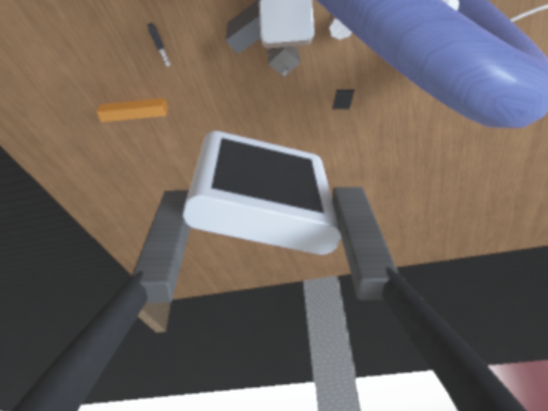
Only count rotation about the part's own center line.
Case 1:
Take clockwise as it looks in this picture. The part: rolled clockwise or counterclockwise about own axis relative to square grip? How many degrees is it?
17 deg clockwise
